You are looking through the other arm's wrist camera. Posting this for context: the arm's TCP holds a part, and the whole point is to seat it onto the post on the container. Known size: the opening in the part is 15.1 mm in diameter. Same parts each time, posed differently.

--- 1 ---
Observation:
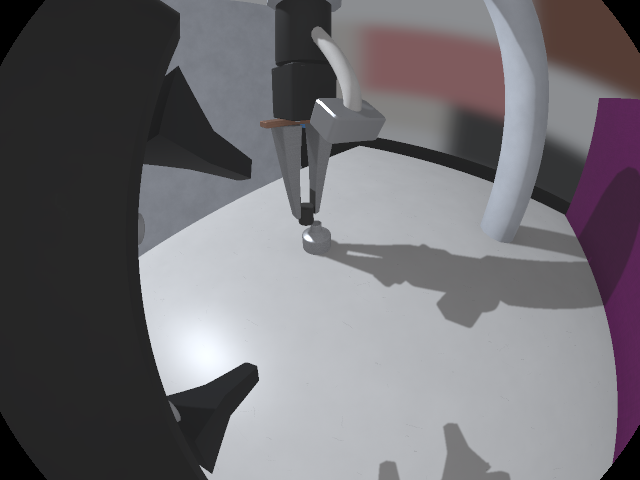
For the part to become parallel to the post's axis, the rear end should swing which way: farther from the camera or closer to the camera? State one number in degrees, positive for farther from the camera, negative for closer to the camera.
0
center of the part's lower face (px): [306, 221]
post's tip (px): [315, 223]
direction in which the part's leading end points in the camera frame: [-0.01, 0.80, 0.60]

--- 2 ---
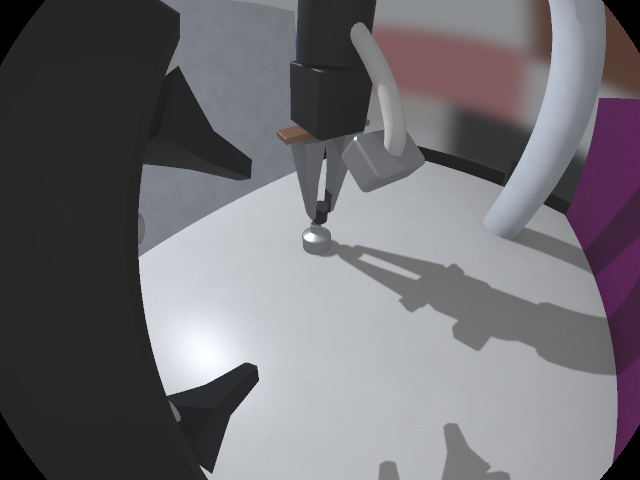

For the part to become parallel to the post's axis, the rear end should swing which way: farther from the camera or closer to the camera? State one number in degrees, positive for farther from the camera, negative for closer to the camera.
+17
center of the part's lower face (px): [319, 218]
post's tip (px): [315, 223]
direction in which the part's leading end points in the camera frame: [-0.06, 0.59, 0.81]
